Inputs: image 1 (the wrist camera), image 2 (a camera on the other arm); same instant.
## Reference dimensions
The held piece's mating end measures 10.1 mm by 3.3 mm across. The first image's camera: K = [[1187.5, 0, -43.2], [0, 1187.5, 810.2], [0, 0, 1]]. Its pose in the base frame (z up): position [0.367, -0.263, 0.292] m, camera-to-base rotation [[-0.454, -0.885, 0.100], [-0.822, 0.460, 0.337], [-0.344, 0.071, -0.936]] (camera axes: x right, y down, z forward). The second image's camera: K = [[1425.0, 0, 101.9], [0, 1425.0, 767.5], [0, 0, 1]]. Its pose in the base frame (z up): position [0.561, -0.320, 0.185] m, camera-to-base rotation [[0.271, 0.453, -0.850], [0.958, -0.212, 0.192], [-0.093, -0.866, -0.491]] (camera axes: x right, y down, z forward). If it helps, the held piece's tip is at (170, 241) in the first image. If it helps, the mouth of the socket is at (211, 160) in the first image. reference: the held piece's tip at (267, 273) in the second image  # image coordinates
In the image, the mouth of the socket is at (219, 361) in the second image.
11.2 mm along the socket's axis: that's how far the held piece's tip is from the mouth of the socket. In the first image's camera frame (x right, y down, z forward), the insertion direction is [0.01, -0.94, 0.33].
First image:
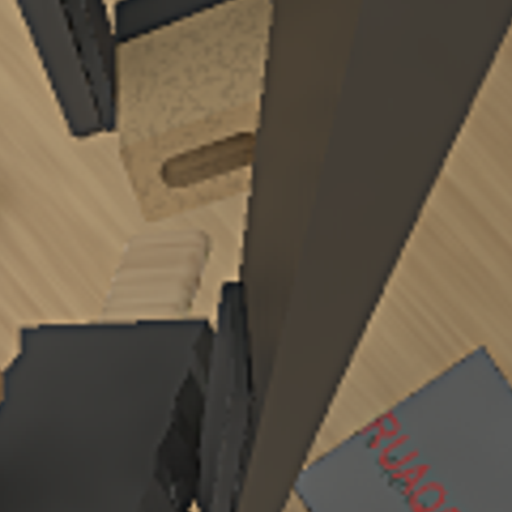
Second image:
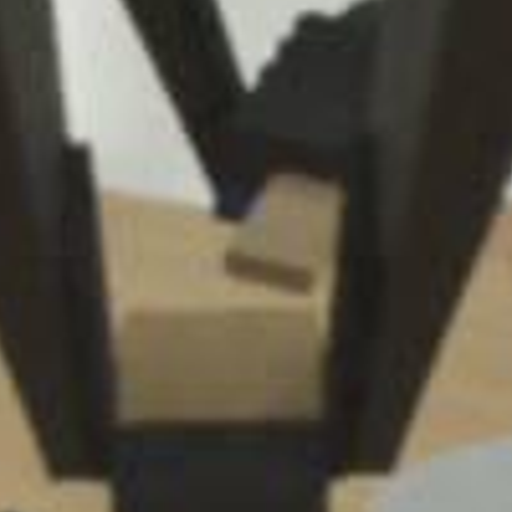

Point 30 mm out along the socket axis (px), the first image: (227, 379)
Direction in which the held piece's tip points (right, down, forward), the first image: [0.33, -0.93, 0.17]
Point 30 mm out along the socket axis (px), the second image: (218, 187)
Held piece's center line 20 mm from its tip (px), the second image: (331, 169)
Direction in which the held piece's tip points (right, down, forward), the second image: [-0.40, 0.74, -0.54]
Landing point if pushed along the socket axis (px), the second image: (270, 344)
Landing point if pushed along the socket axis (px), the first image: (165, 163)
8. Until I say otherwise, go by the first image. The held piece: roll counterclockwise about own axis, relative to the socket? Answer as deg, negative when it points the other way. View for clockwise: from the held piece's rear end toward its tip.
+4.3
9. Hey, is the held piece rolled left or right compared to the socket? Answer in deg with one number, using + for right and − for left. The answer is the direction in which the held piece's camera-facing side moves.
-4.3
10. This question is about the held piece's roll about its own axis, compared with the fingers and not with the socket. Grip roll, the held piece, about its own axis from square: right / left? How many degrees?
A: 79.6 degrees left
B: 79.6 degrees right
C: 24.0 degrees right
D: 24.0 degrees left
D
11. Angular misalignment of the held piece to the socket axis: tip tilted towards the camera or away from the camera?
Towards
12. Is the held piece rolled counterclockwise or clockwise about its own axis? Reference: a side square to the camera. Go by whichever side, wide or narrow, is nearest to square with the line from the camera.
Counterclockwise
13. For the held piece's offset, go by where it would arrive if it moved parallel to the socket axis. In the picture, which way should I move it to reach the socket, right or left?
right
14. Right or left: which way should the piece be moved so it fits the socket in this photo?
right
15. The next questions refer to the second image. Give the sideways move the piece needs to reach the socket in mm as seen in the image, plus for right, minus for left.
-4.8 mm
